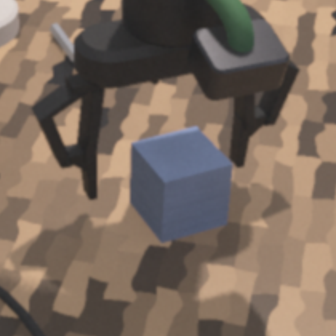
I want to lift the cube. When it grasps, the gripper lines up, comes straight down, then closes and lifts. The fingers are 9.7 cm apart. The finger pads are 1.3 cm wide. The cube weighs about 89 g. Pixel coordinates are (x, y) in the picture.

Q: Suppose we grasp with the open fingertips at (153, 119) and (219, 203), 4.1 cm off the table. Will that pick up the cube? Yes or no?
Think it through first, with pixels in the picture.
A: Way in: clear.
The fingers overlap it by 0.5 cm from their tips.
Width at the pads: 4.6 cm
Once gripped, the pads press on it head-on.
Weight: about 89 g
Center of mass: (179, 183), 0.3 cm horizontally from the middle of where it's gripped
The pads can hold that.
Answer: Yes
